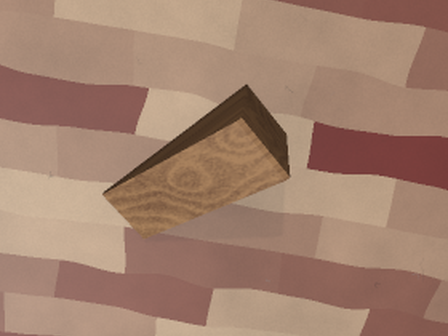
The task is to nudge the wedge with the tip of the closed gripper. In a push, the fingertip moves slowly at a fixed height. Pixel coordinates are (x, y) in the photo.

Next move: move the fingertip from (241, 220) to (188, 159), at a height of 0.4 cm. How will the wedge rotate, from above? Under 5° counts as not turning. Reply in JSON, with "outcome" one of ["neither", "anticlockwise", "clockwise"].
{"outcome": "clockwise"}
